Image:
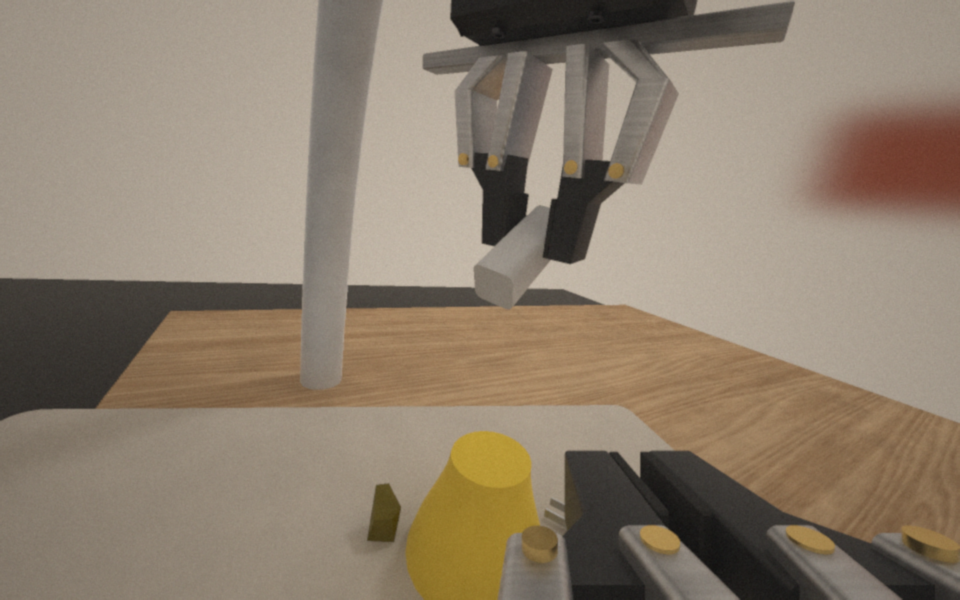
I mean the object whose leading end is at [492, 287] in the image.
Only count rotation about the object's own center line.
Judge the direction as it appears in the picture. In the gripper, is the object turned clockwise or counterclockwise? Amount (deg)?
9.2° clockwise
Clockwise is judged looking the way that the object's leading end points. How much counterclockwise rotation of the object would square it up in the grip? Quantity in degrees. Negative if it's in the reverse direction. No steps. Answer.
-9.2
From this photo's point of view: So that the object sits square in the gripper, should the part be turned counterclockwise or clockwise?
Counterclockwise
